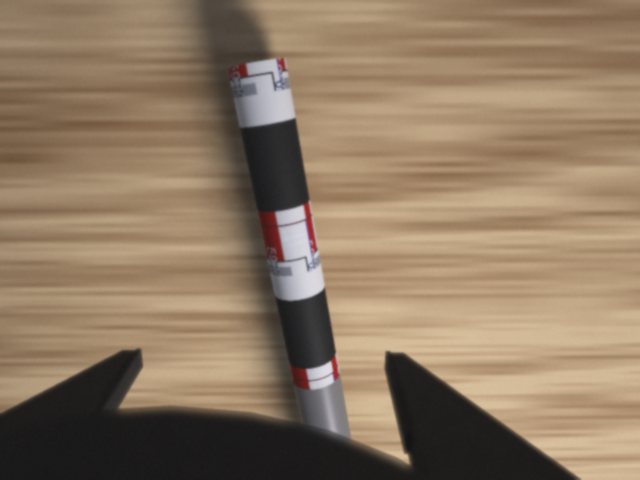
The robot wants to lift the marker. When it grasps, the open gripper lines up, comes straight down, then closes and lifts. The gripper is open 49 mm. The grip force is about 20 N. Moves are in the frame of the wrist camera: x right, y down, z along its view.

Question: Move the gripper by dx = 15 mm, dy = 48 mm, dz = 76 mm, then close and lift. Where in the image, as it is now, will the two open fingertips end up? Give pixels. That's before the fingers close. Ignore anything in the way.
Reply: (262, 440) and (399, 441)

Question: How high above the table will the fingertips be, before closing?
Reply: 7 mm

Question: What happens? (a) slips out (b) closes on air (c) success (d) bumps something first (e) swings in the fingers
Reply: c

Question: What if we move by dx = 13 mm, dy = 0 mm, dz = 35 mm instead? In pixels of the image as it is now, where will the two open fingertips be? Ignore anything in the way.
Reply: (234, 326) and (413, 328)
